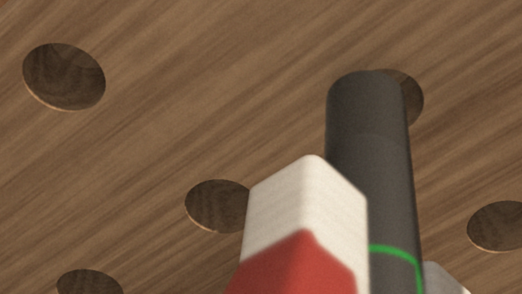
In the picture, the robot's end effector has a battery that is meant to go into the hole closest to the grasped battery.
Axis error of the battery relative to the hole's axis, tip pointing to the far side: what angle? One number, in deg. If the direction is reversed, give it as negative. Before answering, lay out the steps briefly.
If it were straight, the battery would be seen about 36° from end-on
It's seen about 39° from end-on
Its back end leans 39 - 36 = 3° to the far side, so its tip points to the near side
=> -3

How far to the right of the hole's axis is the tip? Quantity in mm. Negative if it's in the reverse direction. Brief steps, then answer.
Tip at [365, 100], hole at [382, 103]
Gap along the axis ≈ 1.8 mm
Pushed straight in, it lands at [364, 92]
Its miss has a component of 16.7 px left
Scale that way ≈ 7.4 px/mm
Offset = 16.7 / 7.4 = 2.3 mm
=> -2.3

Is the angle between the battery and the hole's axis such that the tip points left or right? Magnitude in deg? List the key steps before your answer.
Tip at [365, 100]
30 mm back along its center line: [372, 287]
If it were straight, that would be at [379, 278]
The difference has a component of 8.2 px left
At about 10.08 px/mm, that's 8.2 / 10.08 = 0.8 mm
Its back end leans asin(0.8 / 30) = 2° that way, so its tip points right
=> right, 2°

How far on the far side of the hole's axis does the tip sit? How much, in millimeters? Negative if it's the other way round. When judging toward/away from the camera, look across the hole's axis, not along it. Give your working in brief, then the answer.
Tip at [365, 100], hole at [382, 103]
Gap along the axis ≈ 1.8 mm
Pushed straight in, it lands at [364, 92]
Its miss has a component of 12.4 px to the near side
Scale that way ≈ 5.99 px/mm
Offset = 12.4 / 5.99 = 2.1 mm
=> -2.1
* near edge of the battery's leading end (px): [362, 69]
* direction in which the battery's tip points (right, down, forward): [0.04, -0.59, 0.81]
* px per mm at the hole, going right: 7.4
